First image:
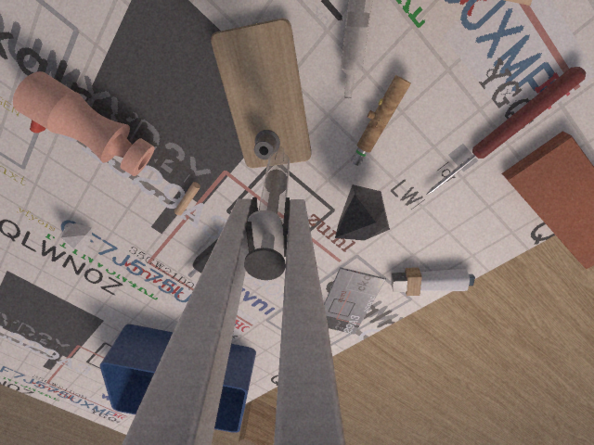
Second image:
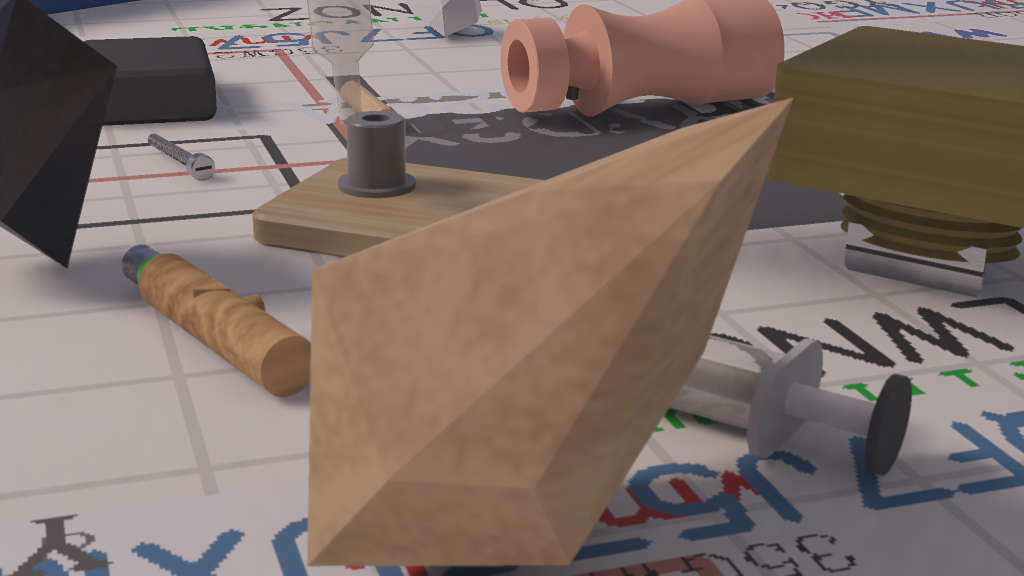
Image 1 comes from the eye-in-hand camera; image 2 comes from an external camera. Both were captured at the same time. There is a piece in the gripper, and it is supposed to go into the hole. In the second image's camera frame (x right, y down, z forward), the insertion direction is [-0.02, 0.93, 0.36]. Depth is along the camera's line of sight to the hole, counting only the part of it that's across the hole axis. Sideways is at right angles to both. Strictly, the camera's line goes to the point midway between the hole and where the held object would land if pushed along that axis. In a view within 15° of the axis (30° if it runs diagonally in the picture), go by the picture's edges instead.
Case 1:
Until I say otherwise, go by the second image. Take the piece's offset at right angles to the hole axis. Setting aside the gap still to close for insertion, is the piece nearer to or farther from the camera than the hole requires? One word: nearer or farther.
nearer
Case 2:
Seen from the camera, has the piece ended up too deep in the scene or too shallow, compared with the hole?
Too shallow
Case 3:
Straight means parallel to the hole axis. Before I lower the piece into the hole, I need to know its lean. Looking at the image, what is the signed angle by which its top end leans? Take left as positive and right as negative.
5°
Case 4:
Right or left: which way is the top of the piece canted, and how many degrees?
Left, 5 degrees
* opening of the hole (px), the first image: (263, 150)
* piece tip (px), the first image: (280, 149)
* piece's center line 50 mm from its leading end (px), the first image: (274, 196)
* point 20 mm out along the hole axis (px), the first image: (257, 164)
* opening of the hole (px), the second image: (375, 118)
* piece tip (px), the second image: (351, 122)
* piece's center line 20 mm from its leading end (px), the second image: (340, 20)
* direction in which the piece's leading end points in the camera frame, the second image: [0.06, 0.92, 0.39]
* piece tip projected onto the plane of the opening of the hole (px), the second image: (351, 130)
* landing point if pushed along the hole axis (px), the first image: (281, 148)
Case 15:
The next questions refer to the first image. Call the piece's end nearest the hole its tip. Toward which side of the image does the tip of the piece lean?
Left
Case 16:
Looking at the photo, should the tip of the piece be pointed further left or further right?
It should be pointed further right.
